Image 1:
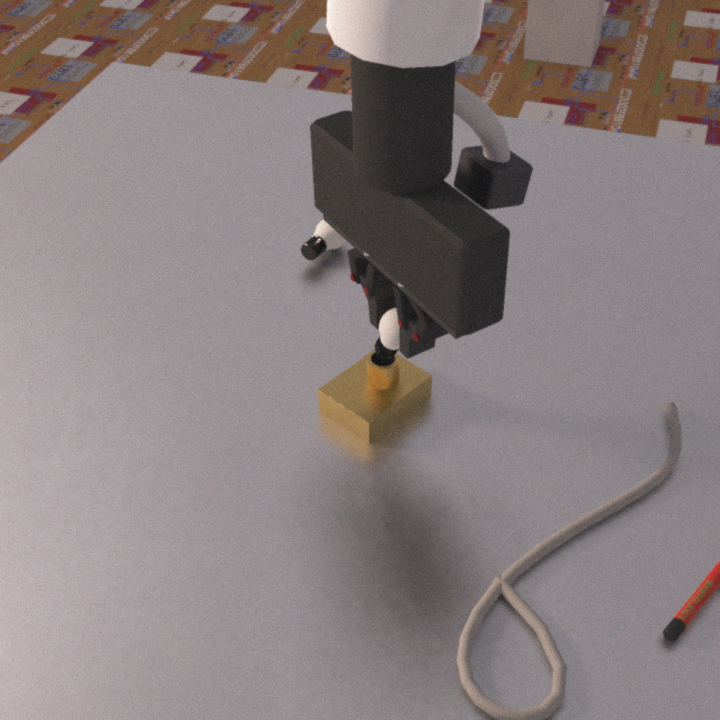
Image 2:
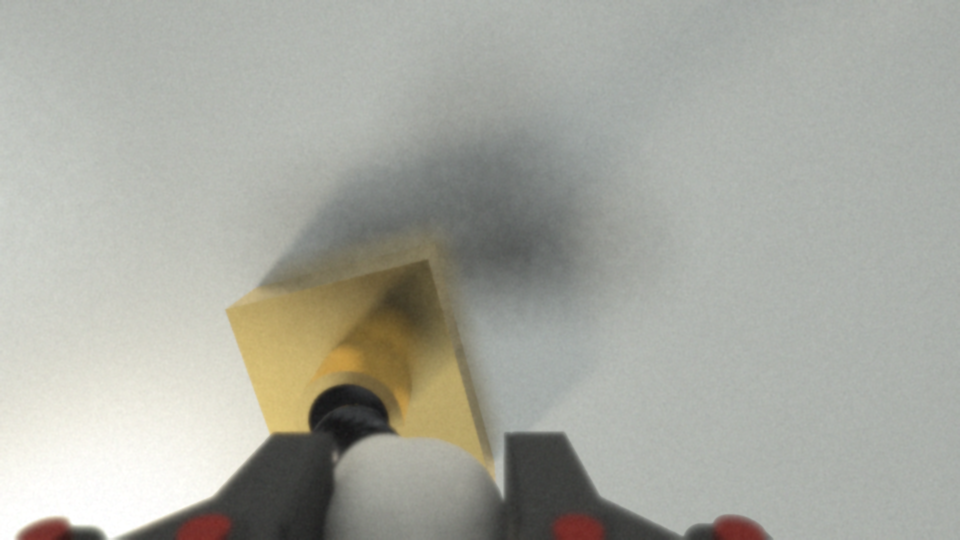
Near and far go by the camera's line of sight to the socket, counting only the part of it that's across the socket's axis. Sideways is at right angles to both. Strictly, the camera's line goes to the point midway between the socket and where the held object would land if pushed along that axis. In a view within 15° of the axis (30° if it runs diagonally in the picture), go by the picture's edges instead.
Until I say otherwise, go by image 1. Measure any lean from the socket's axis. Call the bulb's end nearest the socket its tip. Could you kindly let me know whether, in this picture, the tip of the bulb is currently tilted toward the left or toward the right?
The tip is tilted toward the left.
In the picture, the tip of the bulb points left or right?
left
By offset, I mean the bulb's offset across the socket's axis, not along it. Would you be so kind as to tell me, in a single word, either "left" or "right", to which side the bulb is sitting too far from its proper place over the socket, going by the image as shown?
right
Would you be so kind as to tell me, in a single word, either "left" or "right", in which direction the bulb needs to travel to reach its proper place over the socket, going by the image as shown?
left
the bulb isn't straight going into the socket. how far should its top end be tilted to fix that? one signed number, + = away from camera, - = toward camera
+24°
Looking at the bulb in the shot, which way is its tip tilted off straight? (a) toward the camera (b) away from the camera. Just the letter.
b
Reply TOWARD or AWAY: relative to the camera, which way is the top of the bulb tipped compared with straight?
TOWARD
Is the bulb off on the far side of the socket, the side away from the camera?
No
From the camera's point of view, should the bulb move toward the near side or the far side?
Toward the far side.
